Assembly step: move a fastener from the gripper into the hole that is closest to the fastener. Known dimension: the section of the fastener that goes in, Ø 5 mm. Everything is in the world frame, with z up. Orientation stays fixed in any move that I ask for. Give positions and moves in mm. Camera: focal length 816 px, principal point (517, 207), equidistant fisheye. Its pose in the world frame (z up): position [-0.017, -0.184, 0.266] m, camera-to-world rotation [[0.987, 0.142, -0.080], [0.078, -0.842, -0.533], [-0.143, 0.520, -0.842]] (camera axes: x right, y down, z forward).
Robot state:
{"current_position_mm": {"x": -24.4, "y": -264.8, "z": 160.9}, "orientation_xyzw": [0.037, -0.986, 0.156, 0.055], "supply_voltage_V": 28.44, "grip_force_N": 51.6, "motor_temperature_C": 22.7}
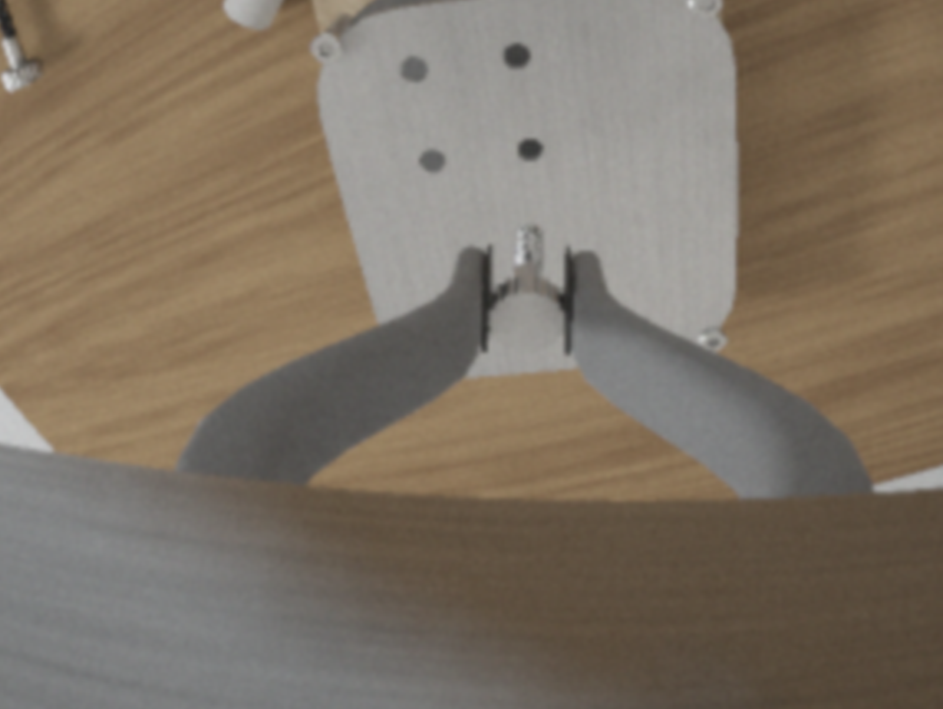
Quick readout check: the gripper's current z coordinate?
160.9 mm
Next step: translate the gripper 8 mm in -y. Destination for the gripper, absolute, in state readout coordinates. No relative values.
{"x": -24.4, "y": -272.8, "z": 160.9}
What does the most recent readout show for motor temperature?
22.7 C
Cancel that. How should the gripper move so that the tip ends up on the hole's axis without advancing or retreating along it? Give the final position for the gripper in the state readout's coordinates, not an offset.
{"x": -24.6, "y": -262.7, "z": 160.9}
